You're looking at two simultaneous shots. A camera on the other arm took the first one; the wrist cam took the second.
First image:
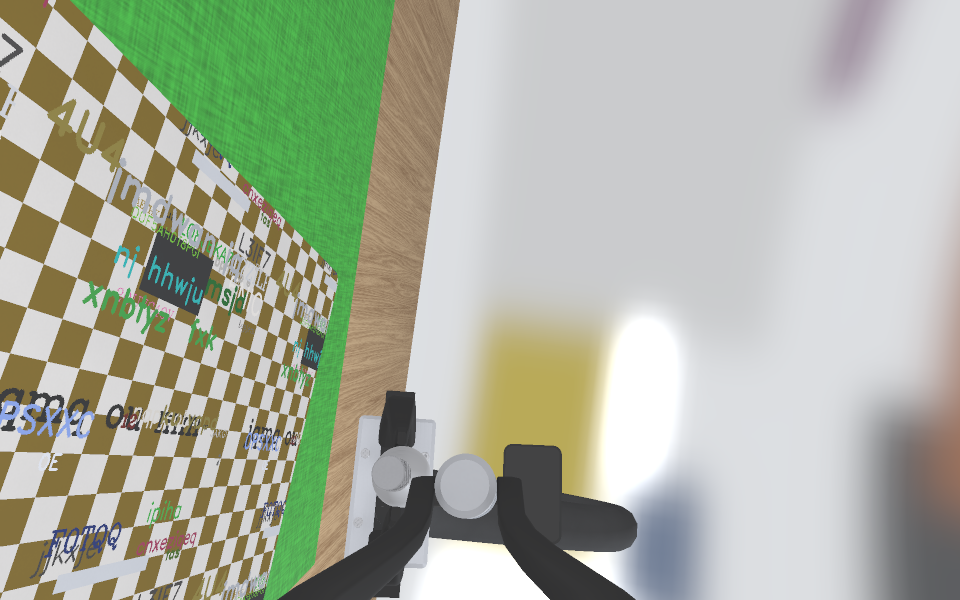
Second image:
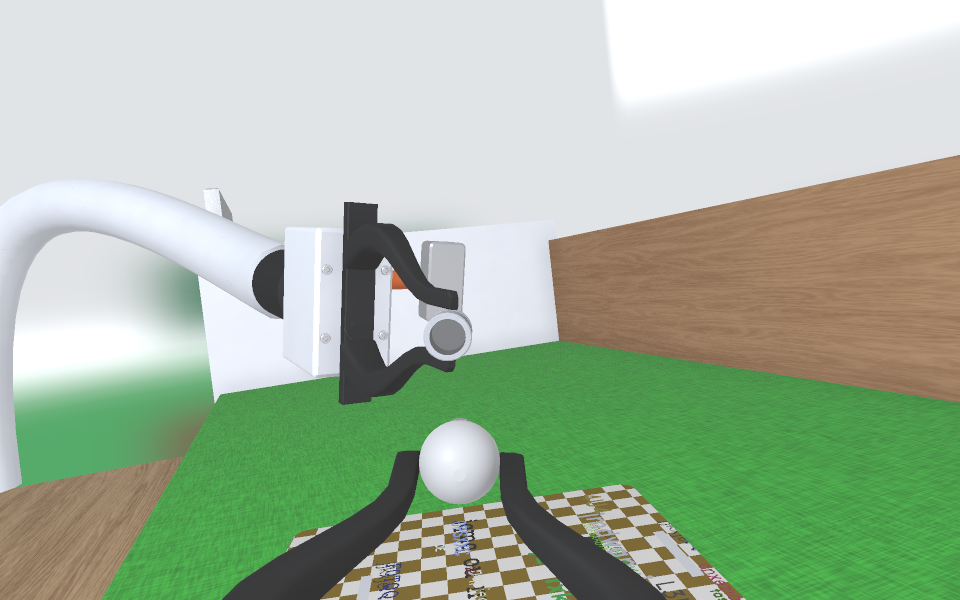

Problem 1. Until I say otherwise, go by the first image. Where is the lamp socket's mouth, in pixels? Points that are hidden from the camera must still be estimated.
(470, 489)
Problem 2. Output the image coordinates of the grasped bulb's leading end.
(387, 472)
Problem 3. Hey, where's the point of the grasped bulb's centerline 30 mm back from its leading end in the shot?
(403, 476)
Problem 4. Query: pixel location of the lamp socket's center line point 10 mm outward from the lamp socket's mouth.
(473, 491)
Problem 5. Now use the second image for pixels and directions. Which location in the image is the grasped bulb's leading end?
(460, 435)
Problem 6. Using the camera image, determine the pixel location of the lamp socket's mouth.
(447, 337)
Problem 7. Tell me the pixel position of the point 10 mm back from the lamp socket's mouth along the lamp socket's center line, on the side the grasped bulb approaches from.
(446, 340)
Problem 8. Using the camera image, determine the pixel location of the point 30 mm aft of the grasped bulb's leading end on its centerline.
(459, 466)
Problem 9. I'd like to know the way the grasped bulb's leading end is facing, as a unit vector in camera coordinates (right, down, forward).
[-0.02, -0.05, 1.00]
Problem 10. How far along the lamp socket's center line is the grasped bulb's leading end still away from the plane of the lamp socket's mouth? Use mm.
Hard to tell at this size: about 3 to 23 mm. A closer look would settle it.
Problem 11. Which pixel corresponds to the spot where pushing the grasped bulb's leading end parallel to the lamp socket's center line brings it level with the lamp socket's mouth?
(461, 422)
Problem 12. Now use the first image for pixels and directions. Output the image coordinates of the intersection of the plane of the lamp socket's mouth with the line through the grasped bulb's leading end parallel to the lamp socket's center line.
(377, 468)
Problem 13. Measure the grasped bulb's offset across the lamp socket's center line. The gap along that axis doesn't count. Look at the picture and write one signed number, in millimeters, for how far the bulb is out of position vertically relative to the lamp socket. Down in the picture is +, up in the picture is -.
-6.4 mm
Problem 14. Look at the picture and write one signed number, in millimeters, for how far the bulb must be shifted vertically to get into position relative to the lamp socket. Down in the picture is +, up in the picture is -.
+6.4 mm
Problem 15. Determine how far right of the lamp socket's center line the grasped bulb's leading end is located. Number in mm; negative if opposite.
-29.5
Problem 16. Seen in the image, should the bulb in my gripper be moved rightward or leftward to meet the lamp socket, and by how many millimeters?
Rightward, 29.5 mm
